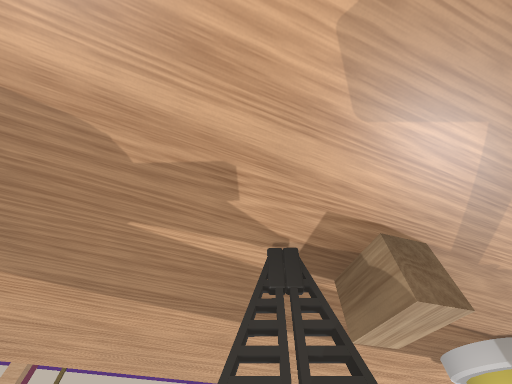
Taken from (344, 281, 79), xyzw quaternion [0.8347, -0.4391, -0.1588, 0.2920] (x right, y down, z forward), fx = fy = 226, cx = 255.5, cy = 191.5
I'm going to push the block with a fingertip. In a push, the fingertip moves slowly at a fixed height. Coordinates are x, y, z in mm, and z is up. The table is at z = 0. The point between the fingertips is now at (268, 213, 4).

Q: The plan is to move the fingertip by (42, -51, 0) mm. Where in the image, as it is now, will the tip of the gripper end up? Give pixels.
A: (410, 245)

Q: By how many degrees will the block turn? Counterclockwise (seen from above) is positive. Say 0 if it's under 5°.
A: -47
